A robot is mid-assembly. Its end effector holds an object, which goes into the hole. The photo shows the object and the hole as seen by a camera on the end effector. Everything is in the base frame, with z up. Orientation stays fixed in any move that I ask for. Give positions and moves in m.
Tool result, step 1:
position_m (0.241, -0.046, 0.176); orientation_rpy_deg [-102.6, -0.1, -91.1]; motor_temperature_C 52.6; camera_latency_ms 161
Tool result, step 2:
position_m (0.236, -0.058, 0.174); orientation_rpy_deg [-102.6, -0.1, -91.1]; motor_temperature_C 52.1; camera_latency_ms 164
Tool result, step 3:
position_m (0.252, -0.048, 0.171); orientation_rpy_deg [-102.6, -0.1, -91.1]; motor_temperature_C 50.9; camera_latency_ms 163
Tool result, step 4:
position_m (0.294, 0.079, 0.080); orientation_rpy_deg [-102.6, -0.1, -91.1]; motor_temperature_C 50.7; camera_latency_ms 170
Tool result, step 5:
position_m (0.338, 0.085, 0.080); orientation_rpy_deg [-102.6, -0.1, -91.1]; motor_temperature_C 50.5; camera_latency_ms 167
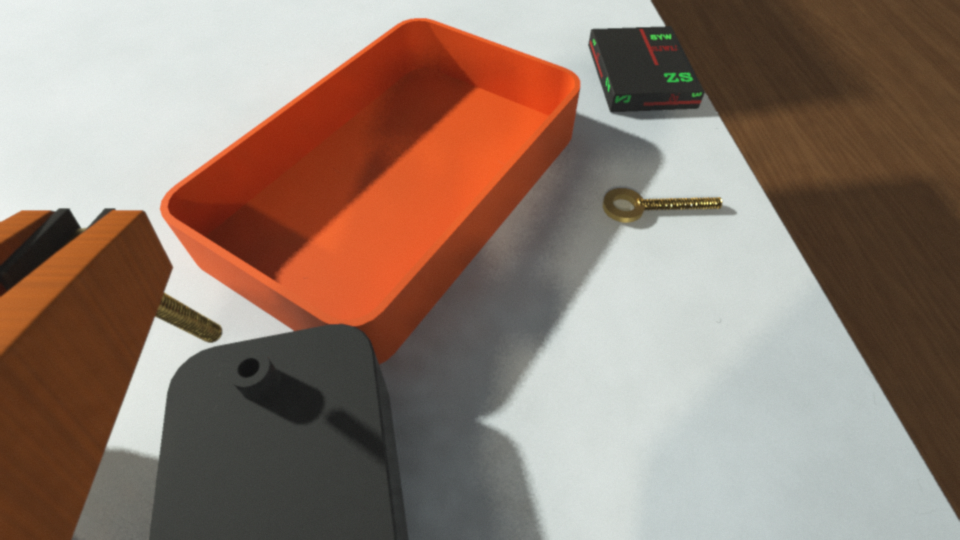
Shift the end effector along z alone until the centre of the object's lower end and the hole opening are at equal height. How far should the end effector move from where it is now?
(0.000, 0.000, -0.010)
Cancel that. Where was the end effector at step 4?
(0.294, 0.079, 0.080)
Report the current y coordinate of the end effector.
0.085 m
